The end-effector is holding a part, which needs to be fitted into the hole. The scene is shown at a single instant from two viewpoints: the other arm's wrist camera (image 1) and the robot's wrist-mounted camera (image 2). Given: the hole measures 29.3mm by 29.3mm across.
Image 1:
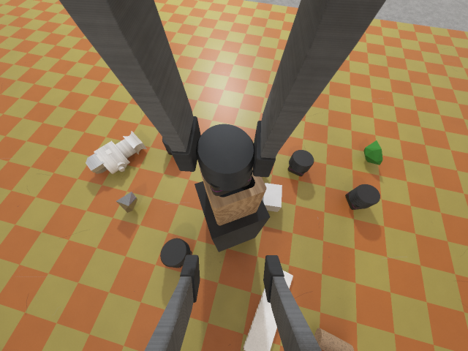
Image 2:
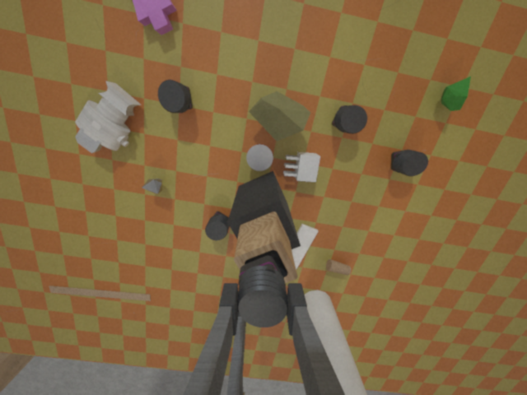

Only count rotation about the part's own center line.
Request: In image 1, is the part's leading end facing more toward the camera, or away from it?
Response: Away
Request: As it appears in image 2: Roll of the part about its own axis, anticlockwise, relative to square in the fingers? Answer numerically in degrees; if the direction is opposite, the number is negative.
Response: 26
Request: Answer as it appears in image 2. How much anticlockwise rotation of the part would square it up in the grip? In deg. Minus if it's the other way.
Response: -26
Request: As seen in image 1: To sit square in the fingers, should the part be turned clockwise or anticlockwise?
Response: Clockwise
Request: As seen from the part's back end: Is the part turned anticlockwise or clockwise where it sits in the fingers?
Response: Anticlockwise
